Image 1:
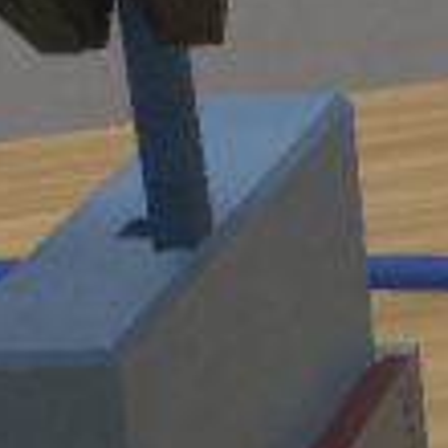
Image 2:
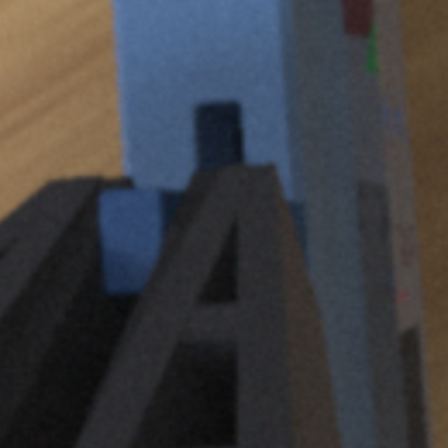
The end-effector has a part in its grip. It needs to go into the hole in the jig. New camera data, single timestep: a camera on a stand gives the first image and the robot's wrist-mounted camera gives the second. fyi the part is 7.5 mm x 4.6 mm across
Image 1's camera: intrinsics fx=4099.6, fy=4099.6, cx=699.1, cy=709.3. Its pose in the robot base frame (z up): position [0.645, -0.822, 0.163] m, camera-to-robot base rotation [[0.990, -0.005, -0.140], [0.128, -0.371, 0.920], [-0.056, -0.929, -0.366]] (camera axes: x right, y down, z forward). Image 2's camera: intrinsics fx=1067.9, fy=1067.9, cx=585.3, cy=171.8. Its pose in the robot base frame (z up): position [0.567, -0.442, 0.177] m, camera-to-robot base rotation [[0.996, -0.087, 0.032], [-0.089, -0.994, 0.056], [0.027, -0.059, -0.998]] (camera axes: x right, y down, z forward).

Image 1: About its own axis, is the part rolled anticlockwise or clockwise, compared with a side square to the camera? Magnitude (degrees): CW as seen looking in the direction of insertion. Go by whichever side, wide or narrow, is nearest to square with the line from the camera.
Clockwise, 17 degrees
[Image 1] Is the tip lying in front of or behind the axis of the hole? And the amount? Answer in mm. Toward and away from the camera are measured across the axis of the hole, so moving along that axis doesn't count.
In front, 12.9 mm
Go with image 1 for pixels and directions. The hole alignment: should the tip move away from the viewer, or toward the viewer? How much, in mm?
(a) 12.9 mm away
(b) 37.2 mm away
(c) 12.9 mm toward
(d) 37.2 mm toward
a
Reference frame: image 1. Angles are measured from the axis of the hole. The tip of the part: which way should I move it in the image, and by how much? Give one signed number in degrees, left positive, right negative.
2°
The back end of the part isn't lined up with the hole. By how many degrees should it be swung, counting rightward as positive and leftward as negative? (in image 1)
+2°
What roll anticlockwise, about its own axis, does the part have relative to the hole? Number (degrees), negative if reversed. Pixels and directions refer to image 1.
-1
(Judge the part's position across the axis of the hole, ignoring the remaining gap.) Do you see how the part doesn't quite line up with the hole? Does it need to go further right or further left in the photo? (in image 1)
It needs to go further left.
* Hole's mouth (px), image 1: [148, 227]
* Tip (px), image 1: [183, 241]
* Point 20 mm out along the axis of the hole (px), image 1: [126, 31]
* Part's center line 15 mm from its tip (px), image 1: [162, 91]
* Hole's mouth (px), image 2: [219, 138]
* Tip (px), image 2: [285, 237]
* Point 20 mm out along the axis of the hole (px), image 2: [150, 118]
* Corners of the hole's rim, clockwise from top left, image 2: [193, 103], [241, 99], [246, 173], [198, 177]
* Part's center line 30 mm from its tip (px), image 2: [175, 239]
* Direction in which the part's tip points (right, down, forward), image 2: [0.01, 0.05, 1.00]
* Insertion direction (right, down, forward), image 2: [-0.03, 0.06, 1.00]
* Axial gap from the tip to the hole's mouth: 1.5 mm
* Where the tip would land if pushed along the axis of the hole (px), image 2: [289, 237]
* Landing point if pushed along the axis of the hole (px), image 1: [185, 256]
